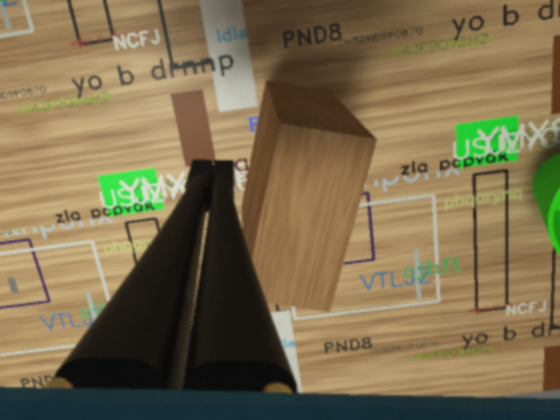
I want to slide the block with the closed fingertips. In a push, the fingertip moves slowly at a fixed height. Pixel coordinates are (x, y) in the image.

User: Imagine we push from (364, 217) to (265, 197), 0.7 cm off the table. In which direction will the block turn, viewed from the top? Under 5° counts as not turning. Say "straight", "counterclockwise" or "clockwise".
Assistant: clockwise
